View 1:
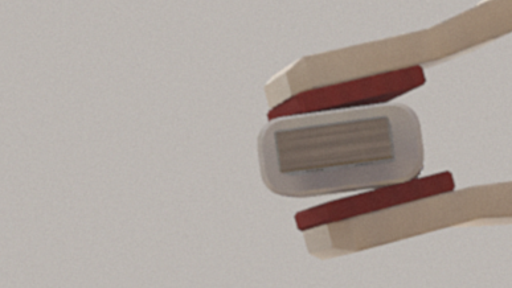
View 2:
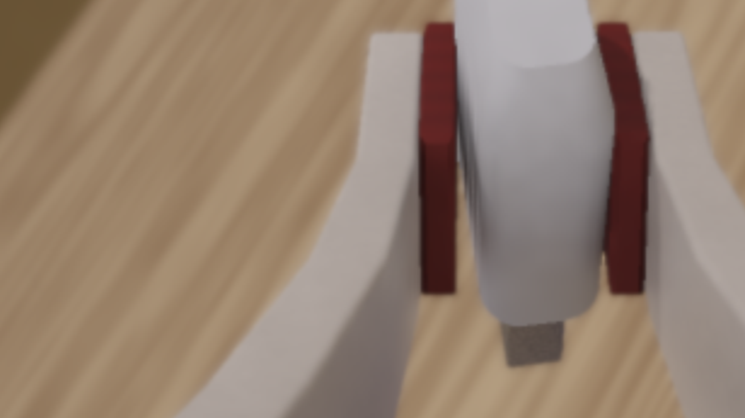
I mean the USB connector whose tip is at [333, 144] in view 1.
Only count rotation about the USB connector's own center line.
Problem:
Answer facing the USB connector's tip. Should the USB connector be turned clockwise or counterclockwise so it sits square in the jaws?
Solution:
counterclockwise
